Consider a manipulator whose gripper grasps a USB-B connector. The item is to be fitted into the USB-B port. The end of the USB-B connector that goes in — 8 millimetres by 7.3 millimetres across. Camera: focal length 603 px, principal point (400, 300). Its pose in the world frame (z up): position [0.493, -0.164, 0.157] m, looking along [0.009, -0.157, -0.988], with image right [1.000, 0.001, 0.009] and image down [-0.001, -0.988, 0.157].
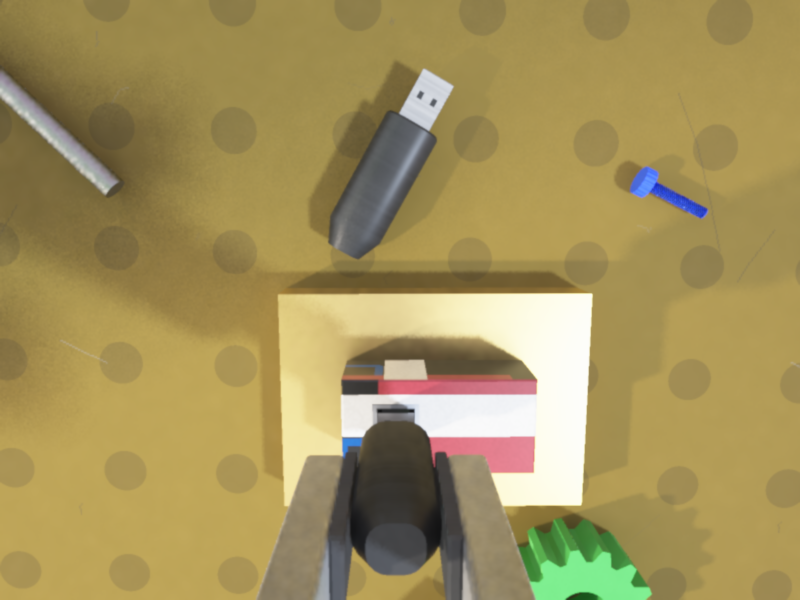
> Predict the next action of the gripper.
It's lined up and straight, so slide it straight in.
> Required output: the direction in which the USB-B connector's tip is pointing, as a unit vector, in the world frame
[0.00, 0.00, -1.00]
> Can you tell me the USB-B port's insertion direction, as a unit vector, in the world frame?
[0.00, 0.00, -1.00]
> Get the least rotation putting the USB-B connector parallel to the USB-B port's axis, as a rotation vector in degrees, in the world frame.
[0, 0, 0]
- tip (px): (395, 428)
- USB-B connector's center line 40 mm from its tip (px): (395, 524)
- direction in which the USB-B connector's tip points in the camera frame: [-0.01, -0.16, 0.99]
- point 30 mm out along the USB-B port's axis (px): (396, 487)
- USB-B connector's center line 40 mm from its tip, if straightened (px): (396, 524)
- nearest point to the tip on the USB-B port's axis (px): (395, 428)
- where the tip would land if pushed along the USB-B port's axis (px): (395, 425)
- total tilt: 0°
